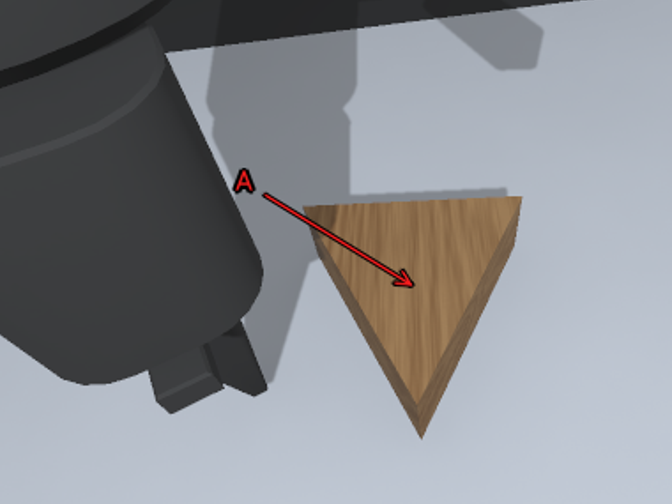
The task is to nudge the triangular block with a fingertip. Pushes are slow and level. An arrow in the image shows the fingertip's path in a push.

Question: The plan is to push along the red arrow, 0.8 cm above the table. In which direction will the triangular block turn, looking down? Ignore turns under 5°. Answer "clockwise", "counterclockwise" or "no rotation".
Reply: counterclockwise
